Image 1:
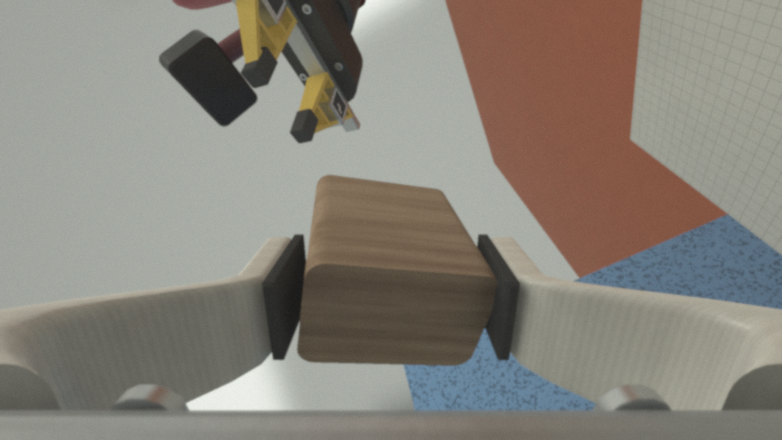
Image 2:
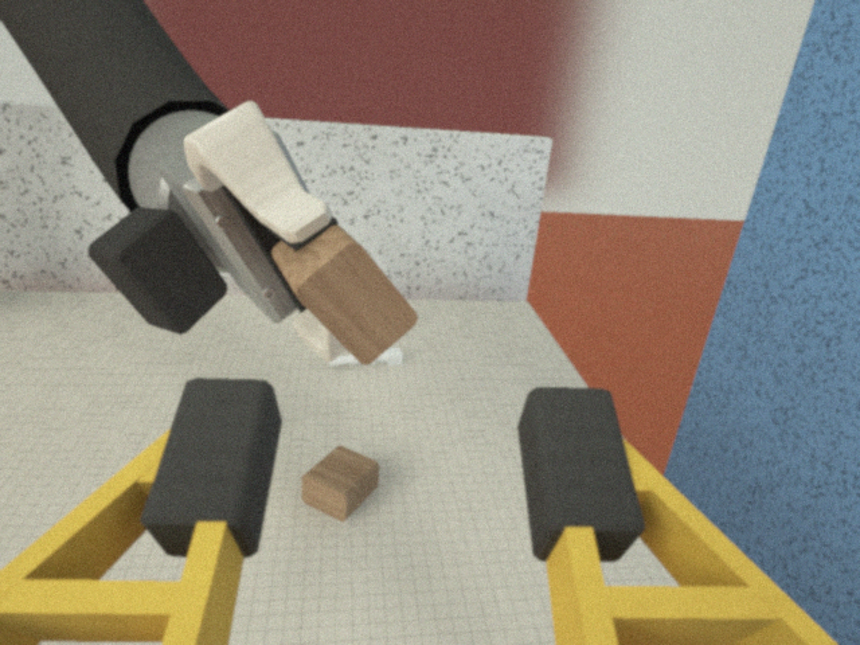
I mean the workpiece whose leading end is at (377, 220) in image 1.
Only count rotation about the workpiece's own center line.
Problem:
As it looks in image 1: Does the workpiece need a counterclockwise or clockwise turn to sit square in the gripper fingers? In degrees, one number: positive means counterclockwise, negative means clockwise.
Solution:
11
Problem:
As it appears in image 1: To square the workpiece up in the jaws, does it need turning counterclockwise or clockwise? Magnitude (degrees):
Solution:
counterclockwise, 11°
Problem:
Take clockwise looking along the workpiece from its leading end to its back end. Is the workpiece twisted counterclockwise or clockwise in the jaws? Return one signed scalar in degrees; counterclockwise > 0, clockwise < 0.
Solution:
11
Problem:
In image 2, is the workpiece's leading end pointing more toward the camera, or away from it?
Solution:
toward
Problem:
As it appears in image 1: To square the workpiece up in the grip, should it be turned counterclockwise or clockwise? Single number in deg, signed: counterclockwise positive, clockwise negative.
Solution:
11
